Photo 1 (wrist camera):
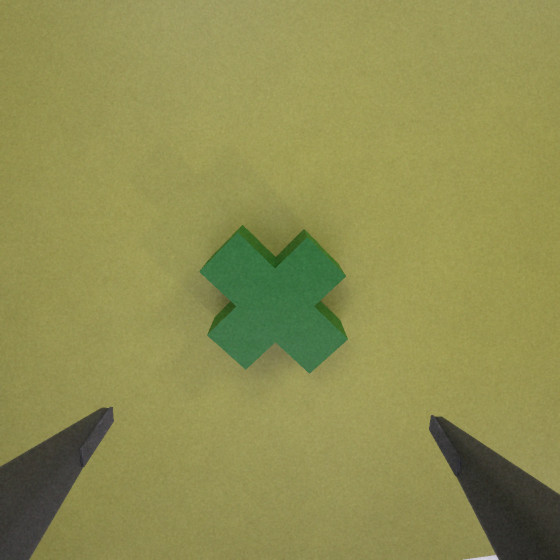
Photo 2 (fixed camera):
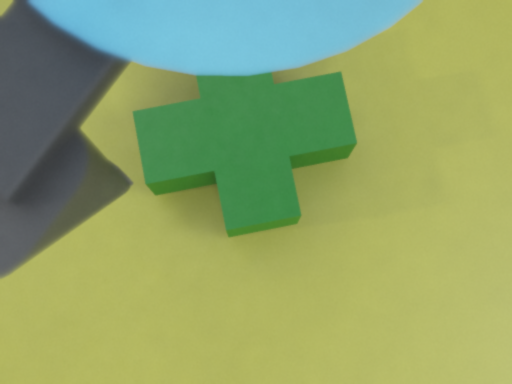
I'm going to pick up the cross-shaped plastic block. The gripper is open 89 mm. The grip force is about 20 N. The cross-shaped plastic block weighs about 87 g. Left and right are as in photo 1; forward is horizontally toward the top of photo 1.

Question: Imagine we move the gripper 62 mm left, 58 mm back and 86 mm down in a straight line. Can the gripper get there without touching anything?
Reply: Yes
